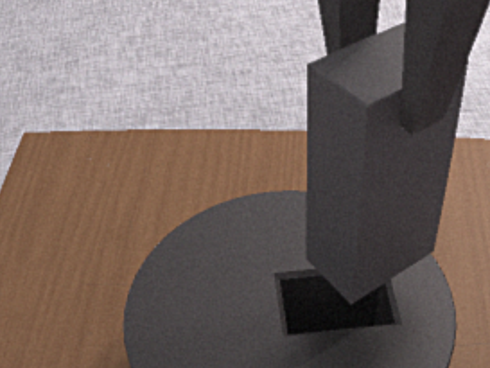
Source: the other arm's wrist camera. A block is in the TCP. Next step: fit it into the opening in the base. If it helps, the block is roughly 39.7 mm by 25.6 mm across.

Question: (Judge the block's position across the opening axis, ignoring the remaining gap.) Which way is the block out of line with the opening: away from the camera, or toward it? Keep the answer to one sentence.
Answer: It is out of line away from the camera.
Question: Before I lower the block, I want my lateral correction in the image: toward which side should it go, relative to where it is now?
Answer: The left.
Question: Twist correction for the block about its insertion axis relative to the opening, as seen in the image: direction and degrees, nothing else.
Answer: clockwise 30°
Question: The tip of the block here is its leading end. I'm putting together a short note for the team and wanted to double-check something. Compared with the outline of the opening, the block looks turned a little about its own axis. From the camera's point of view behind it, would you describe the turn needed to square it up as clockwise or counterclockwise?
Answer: Clockwise
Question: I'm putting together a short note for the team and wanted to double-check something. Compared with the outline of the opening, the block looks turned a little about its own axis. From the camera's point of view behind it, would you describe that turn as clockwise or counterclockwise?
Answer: Counterclockwise
